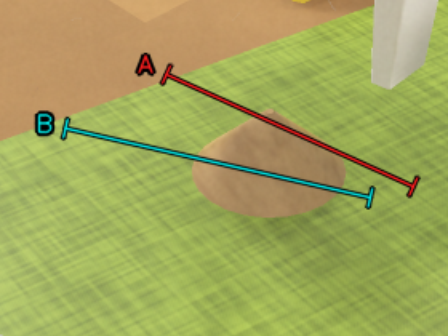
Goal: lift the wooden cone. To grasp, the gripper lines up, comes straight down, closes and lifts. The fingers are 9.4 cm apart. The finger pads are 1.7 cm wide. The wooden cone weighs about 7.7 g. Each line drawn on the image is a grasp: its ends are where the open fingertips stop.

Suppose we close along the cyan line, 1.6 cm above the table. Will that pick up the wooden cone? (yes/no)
no
